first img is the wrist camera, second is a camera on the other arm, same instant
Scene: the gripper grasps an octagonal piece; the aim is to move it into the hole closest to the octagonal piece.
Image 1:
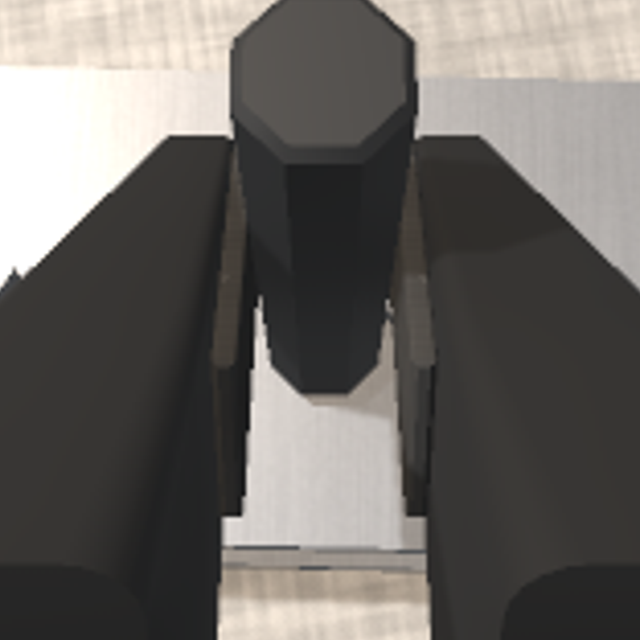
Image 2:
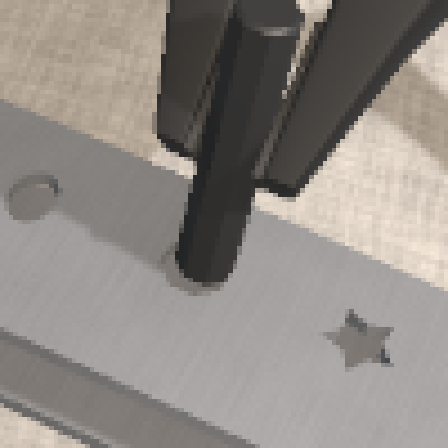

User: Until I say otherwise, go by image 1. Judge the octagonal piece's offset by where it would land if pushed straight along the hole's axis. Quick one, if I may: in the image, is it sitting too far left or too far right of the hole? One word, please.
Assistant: left
